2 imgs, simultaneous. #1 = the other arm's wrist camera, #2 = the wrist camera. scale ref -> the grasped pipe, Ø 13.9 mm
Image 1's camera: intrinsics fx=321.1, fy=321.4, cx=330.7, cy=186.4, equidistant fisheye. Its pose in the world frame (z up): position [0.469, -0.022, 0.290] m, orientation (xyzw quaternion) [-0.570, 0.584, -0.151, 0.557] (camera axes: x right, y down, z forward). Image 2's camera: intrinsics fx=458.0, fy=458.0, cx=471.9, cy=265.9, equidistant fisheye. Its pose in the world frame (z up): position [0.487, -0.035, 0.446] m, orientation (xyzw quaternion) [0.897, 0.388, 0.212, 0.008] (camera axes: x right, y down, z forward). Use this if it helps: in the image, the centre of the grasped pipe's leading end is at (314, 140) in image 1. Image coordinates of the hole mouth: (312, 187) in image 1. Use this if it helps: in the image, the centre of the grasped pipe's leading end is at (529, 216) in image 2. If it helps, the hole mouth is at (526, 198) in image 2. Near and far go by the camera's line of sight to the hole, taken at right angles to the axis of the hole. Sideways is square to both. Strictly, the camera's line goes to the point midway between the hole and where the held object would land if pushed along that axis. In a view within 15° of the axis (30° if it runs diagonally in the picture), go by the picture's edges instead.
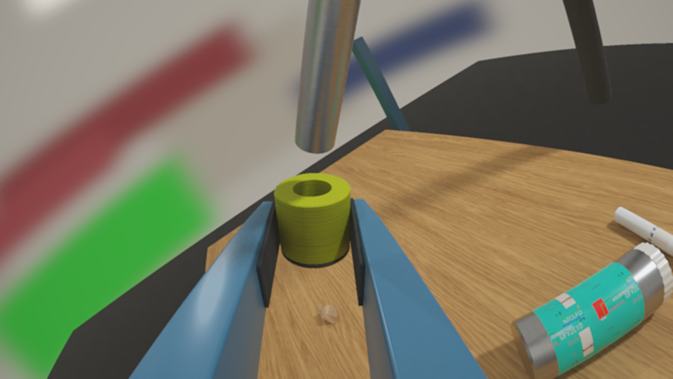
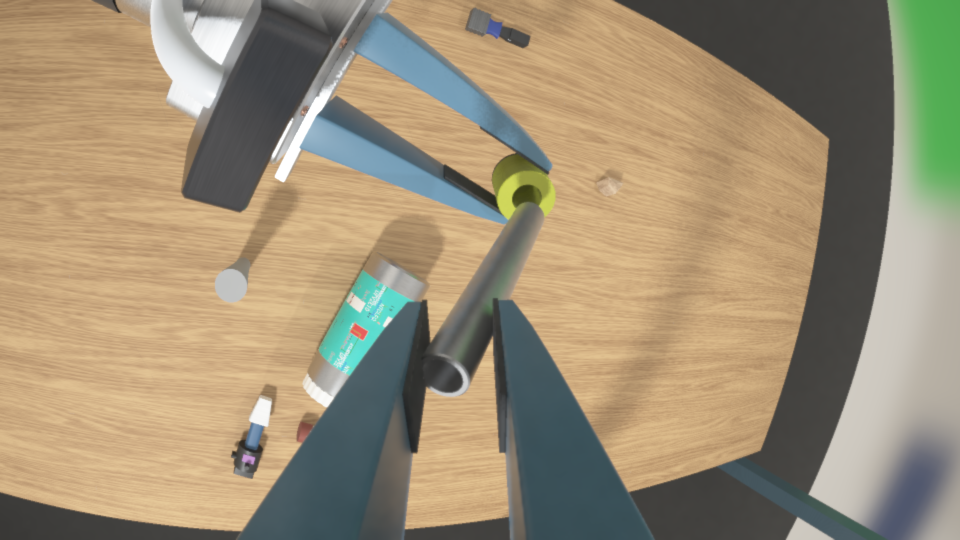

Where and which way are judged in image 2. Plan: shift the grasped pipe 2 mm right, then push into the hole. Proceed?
Not yet. Tilt the grasped pipe's back end 18° right and 13° farther from the camera, pivoting on its tip. Then make that move, and guide it straight in.
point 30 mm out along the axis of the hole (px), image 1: (308, 107)
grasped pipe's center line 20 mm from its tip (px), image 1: (321, 90)
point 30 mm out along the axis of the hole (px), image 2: (539, 227)
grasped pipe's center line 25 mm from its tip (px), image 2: (517, 239)
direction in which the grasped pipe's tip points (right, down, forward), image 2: [0.30, -0.45, 0.84]
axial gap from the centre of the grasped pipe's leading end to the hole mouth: 19 mm
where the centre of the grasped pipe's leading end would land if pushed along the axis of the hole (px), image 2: (522, 199)
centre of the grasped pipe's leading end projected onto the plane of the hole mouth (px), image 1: (316, 189)
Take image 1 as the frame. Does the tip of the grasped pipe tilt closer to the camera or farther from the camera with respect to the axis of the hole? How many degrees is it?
20° farther
